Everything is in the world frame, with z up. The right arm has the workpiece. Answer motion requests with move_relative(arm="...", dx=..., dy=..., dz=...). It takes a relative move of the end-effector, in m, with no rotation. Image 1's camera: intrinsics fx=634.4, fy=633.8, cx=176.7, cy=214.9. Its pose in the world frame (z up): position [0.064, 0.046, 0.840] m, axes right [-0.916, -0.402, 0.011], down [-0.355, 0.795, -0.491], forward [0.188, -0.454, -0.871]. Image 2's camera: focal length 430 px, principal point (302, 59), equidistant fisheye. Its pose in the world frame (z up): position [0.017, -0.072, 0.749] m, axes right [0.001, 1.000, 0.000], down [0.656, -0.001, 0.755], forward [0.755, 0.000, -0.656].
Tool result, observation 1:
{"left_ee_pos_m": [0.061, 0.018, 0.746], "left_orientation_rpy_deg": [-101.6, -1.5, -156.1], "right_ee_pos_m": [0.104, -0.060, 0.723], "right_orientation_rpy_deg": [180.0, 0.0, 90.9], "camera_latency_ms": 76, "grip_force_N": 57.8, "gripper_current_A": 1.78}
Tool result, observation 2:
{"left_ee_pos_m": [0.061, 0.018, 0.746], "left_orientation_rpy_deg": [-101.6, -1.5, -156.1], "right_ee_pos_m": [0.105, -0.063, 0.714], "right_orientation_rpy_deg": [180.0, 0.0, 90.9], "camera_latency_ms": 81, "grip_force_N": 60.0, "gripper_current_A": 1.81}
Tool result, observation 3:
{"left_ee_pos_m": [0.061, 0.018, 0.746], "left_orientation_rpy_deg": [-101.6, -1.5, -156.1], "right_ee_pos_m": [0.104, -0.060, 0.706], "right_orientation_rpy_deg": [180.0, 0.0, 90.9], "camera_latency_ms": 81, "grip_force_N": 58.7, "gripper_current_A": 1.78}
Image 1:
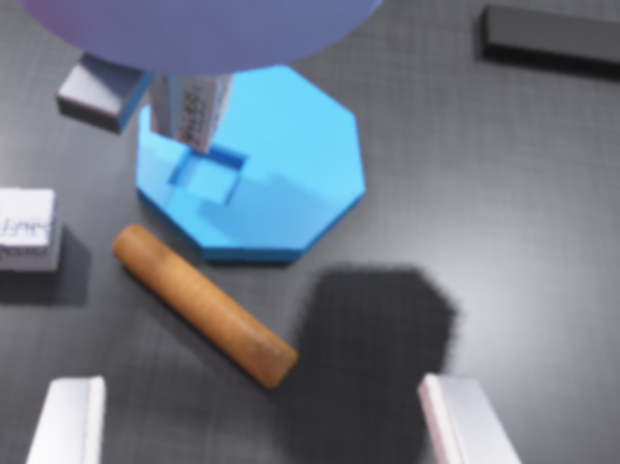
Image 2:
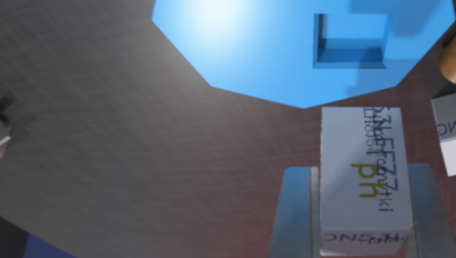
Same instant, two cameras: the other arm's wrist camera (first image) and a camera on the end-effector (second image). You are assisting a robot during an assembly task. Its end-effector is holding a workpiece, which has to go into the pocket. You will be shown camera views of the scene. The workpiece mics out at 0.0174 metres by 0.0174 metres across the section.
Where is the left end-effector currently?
[0.061, 0.018, 0.746]
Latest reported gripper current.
1.78 A
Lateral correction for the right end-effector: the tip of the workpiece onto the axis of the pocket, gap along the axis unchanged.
move_relative(arm="right", dx=-0.007, dy=0.000, dz=0.000)
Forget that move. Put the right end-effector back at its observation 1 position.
move_relative(arm="right", dx=0.000, dy=0.000, dz=0.017)
